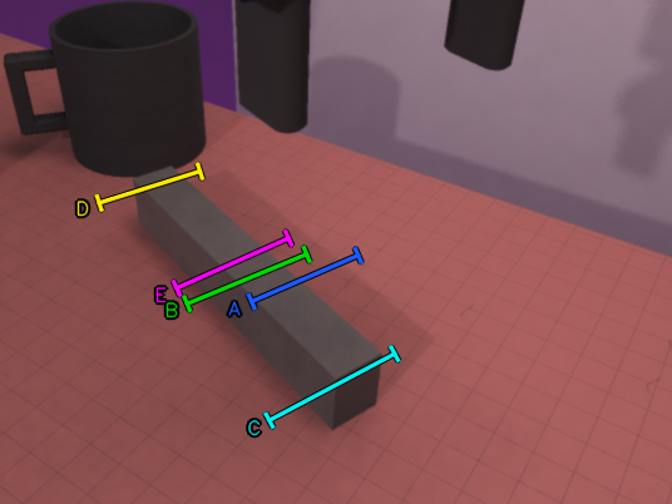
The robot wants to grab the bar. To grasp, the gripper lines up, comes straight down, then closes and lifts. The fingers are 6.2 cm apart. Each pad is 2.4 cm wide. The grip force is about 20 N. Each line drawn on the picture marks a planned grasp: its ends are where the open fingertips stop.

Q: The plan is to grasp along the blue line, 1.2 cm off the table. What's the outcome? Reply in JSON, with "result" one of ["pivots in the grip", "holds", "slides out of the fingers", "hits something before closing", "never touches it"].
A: {"result": "hits something before closing"}
